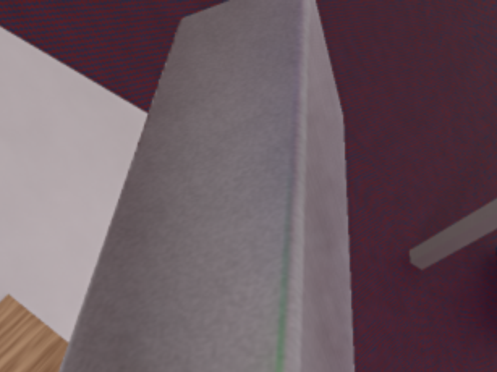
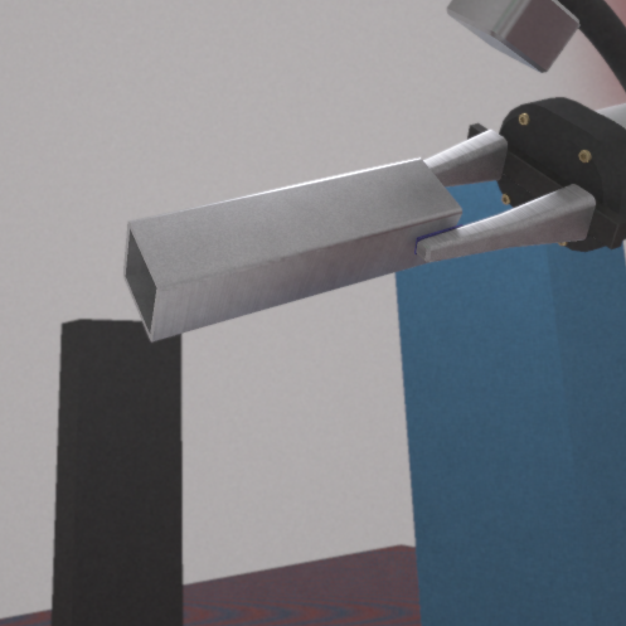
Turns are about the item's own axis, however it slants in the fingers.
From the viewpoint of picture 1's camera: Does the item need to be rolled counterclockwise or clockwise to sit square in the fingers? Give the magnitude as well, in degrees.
clockwise, 15.3°

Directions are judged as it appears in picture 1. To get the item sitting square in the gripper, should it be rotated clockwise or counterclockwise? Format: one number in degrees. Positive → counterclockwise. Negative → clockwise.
-15.3

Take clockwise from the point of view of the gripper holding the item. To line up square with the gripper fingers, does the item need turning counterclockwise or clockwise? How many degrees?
clockwise, 15.3°

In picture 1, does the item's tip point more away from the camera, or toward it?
away

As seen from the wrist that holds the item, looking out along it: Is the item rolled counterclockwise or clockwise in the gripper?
counterclockwise
